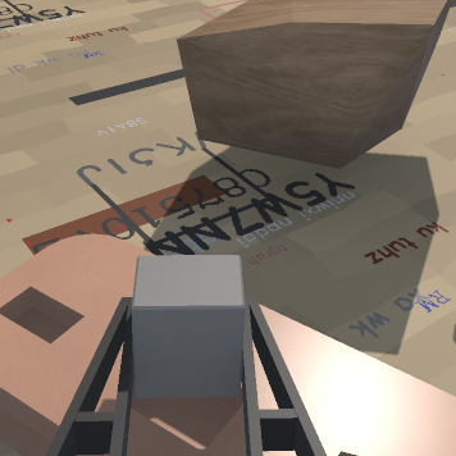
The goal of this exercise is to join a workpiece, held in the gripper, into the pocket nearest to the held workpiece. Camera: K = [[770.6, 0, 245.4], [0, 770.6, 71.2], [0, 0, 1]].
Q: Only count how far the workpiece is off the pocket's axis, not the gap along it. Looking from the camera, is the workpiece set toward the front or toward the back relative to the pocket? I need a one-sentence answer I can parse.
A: It is set toward the back.
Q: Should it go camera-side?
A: Yes.
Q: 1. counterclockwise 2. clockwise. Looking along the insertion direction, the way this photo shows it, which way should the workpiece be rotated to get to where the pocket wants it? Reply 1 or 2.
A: 2
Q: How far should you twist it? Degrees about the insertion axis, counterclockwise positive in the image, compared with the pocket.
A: -36
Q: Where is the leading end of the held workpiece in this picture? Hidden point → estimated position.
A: (188, 368)
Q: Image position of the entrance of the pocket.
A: (183, 396)
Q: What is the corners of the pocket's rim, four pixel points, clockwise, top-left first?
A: (114, 398), (167, 347), (252, 393), (203, 452)
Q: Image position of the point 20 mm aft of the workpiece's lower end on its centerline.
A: (188, 288)
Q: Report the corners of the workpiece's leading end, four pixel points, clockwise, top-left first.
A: (141, 342), (235, 341), (238, 396), (136, 398)
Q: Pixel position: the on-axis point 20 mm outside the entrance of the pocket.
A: (184, 318)
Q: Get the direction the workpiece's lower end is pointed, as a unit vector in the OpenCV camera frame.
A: [-0.04, 0.91, 0.41]
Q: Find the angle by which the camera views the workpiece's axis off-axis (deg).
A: 45 deg
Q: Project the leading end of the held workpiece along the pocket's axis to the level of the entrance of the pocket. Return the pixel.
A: (187, 392)
